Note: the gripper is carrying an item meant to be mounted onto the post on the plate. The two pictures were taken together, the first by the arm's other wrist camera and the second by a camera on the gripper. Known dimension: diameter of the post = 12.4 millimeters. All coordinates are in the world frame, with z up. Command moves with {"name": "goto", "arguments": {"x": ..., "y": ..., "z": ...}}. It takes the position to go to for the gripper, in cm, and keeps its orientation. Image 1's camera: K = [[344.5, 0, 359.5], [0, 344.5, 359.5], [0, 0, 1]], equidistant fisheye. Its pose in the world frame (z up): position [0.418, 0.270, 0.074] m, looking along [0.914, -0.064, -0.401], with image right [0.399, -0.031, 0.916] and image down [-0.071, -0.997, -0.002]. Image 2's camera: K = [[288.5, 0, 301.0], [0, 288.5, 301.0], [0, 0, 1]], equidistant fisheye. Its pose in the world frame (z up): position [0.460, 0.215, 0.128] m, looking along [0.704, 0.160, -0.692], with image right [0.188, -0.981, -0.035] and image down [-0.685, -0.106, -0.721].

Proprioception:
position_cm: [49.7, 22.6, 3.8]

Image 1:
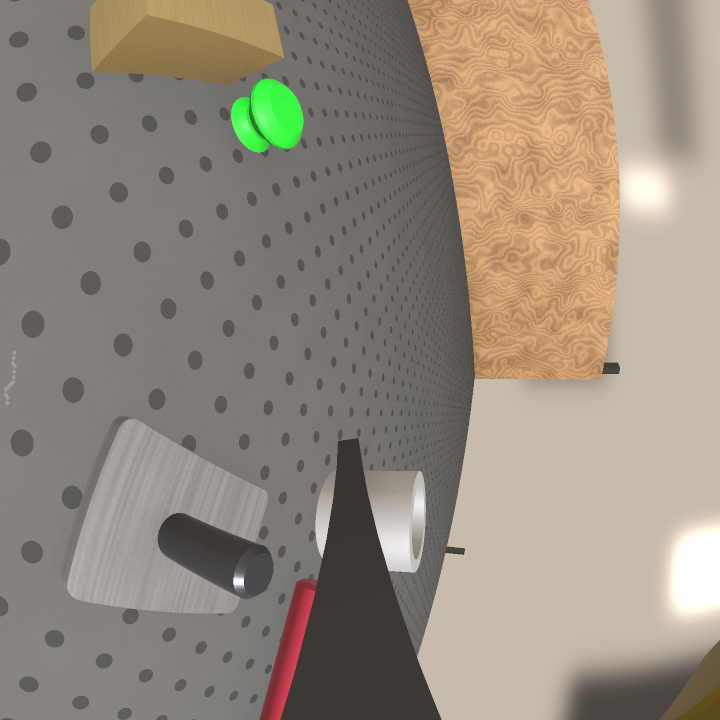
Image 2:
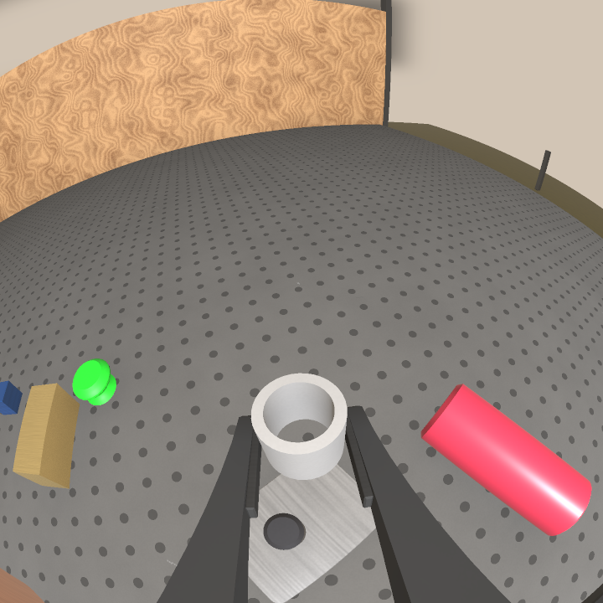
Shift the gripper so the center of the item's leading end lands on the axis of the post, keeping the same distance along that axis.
{"name": "goto", "arguments": {"x": 46.7, "y": 22.7, "z": 3.8}}
